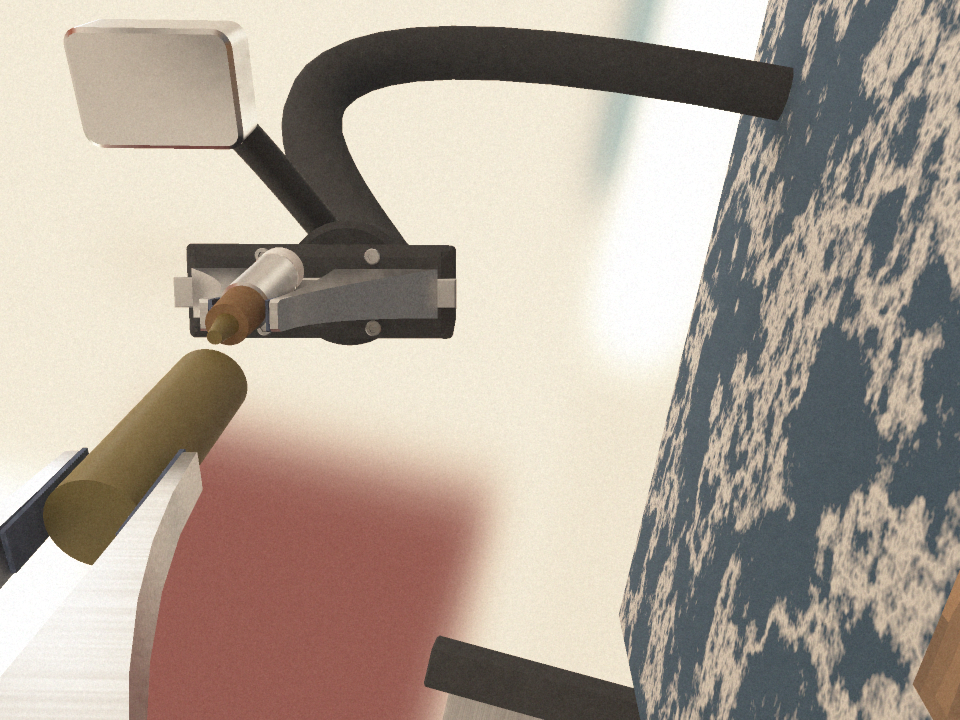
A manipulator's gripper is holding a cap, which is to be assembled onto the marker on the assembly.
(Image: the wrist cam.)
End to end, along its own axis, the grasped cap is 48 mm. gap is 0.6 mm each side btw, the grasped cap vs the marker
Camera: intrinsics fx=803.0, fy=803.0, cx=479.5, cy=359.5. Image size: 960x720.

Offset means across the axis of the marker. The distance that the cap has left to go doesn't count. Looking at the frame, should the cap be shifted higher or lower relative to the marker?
Higher
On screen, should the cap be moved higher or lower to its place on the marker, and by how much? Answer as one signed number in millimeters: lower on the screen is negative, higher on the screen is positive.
+9.2 mm
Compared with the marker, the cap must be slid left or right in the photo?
Right
